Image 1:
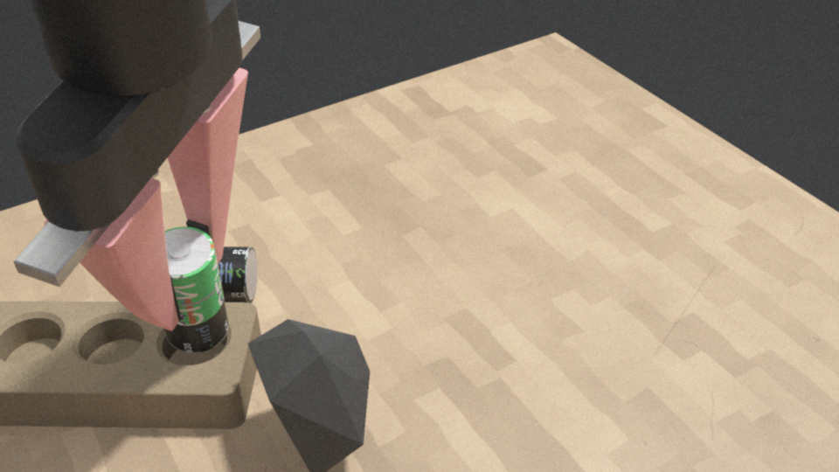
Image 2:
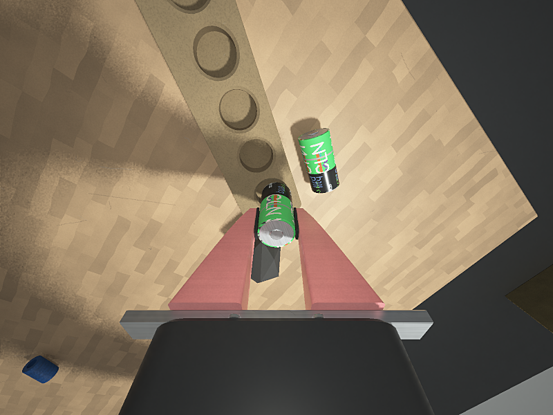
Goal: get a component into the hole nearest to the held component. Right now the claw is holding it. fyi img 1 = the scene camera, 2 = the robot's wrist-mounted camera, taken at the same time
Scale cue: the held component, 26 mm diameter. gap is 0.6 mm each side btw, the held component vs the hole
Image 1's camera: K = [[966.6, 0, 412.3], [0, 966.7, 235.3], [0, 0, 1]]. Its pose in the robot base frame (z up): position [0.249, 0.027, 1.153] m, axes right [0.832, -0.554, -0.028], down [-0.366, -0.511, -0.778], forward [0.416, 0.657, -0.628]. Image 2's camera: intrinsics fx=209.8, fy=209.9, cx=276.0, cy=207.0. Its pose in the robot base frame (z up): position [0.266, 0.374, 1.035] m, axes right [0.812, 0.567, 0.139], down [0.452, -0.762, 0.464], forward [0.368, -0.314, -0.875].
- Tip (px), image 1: (197, 328)
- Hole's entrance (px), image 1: (193, 338)
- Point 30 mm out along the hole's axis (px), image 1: (181, 285)
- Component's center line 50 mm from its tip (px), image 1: (179, 251)
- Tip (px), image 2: (276, 195)
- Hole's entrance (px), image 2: (271, 194)
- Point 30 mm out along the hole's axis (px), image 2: (276, 211)
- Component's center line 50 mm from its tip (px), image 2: (276, 233)
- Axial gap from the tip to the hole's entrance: 0.0023 m
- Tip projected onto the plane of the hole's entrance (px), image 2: (276, 194)
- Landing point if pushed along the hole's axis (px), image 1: (198, 331)
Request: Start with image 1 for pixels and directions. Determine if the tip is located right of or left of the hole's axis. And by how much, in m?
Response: Right, 0.0024 m
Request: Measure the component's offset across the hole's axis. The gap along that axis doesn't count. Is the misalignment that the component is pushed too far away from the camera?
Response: Yes
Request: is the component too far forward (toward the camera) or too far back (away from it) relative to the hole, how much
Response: too far back, 3.2 mm
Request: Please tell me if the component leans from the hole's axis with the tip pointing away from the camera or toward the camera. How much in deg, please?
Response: Away, 10°
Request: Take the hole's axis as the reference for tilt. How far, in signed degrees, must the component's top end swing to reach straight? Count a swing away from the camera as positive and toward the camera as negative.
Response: +10°
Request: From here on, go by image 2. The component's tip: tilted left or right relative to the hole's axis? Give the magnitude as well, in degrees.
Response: Right, 9°
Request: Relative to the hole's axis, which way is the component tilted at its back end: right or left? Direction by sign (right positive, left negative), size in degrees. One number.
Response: -9
